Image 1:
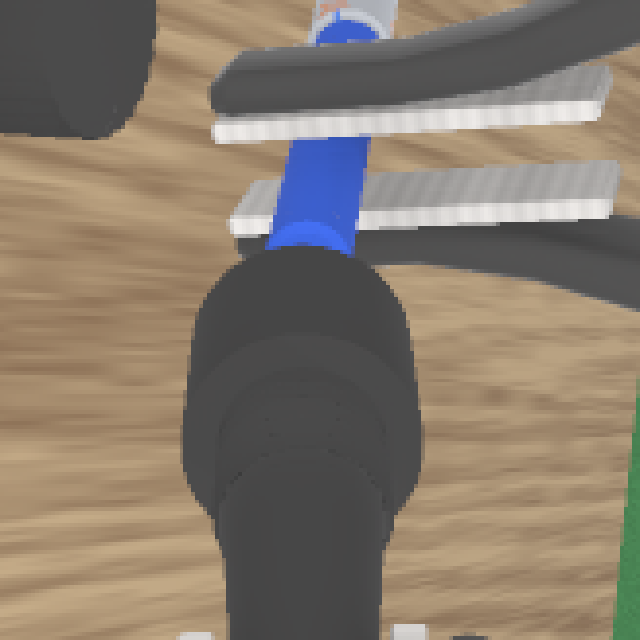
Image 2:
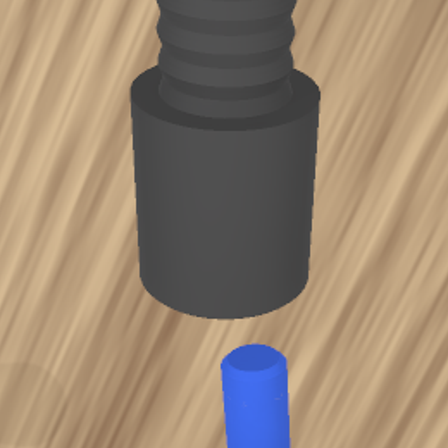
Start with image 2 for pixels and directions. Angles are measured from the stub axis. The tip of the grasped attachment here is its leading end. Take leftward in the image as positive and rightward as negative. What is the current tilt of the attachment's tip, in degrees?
4°
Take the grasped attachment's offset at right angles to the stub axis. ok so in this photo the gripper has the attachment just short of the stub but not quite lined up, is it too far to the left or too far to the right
too far to the left
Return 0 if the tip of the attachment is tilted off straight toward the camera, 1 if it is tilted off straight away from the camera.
1
